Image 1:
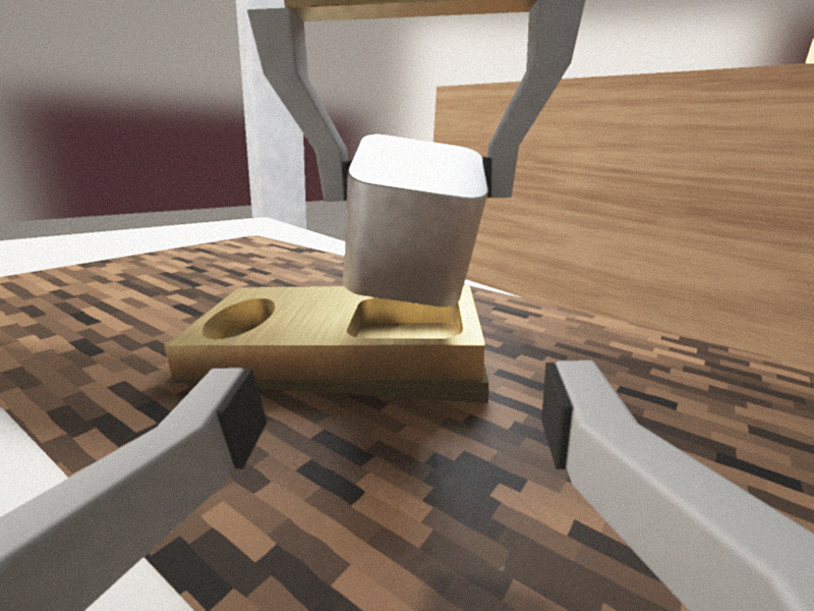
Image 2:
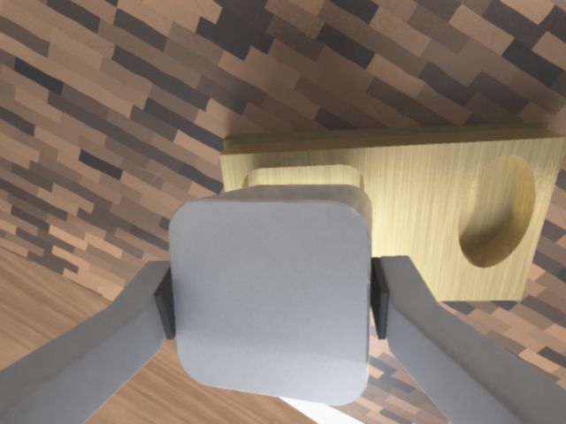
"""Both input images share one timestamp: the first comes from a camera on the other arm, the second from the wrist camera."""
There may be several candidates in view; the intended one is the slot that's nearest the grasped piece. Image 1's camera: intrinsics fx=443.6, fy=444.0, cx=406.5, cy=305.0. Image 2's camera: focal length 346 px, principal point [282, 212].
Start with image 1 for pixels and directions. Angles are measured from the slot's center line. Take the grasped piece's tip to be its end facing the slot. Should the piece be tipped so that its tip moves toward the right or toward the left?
Its tip should move toward the right.
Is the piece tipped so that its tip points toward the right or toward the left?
Its tip points toward the left.
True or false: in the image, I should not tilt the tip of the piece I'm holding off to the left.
True
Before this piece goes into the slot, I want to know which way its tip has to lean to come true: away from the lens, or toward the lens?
Toward the lens
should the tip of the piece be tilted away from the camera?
no
